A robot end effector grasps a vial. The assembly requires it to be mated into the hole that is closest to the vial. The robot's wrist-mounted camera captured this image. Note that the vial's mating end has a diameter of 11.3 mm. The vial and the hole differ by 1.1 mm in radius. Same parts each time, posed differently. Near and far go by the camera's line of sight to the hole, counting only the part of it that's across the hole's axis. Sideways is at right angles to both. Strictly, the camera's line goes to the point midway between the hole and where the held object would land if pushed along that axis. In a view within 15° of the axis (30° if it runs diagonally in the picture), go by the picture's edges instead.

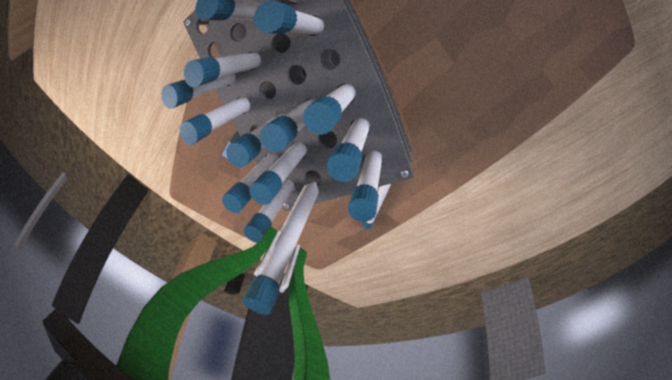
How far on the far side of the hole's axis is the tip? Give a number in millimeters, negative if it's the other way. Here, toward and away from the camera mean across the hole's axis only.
1.9
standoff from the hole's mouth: 2.0 mm

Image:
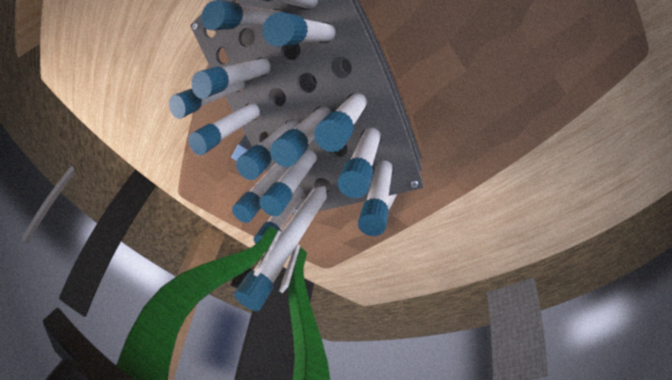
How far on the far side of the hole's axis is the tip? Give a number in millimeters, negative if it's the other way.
0.1
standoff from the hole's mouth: 1.1 mm

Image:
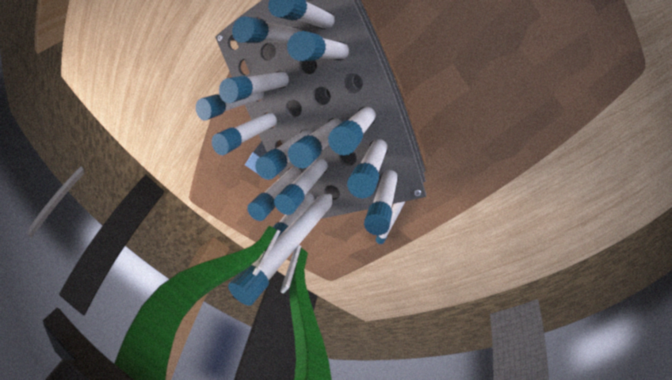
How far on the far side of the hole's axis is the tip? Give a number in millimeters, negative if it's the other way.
-4.8
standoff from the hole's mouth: 11.5 mm

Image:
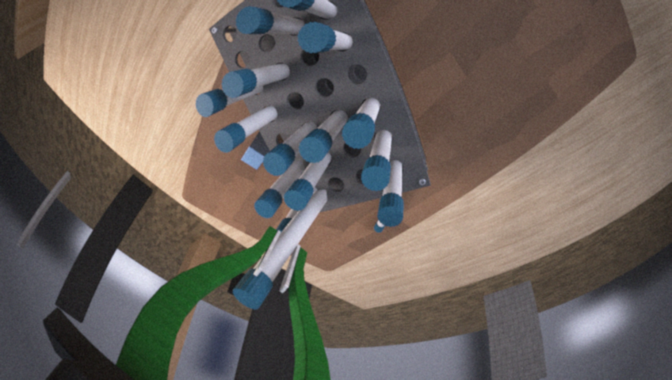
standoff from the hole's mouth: 13.4 mm

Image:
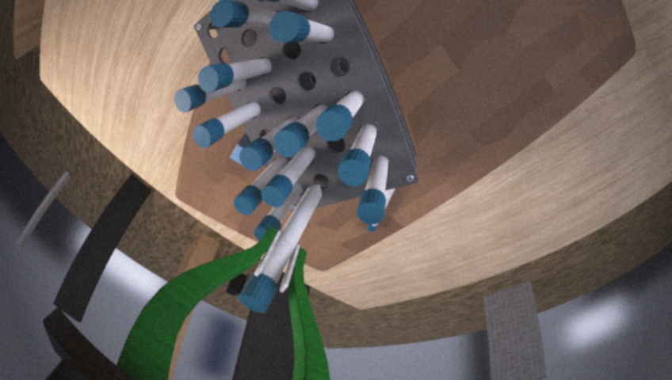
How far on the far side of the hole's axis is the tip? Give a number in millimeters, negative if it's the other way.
0.0
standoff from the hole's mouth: 6.5 mm

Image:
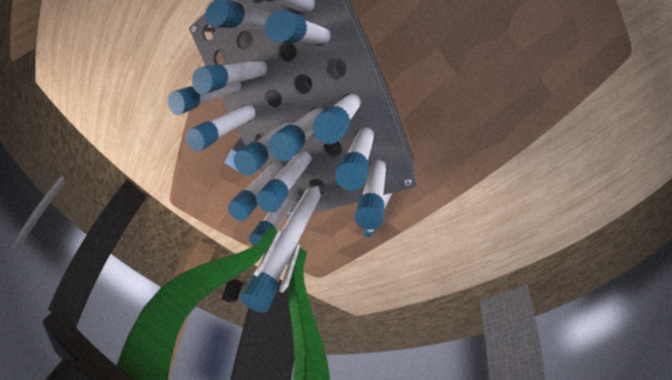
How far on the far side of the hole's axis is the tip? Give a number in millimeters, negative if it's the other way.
0.2
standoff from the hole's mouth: 0.8 mm

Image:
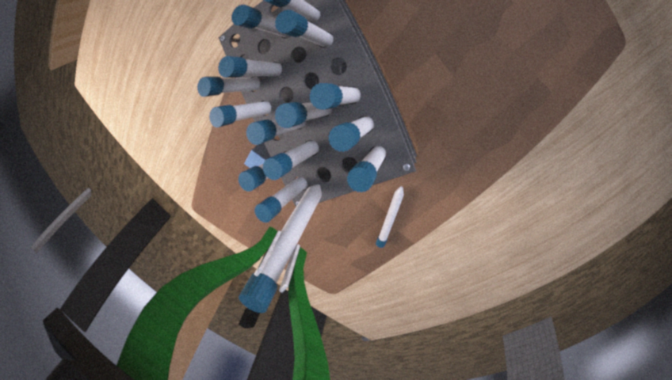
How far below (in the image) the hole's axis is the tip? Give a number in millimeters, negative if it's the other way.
2.1
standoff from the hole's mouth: 19.3 mm

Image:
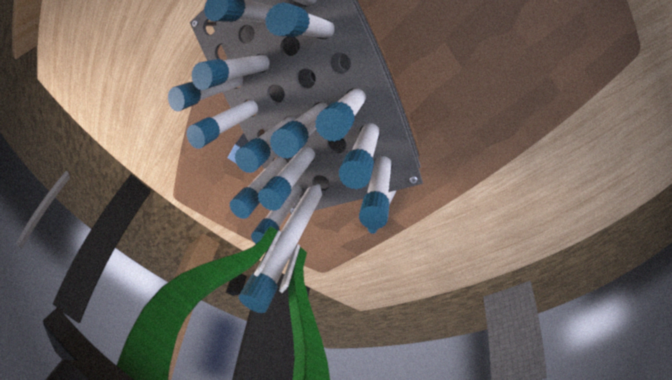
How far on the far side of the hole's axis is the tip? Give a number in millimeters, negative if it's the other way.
3.2
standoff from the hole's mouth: 0.2 mm
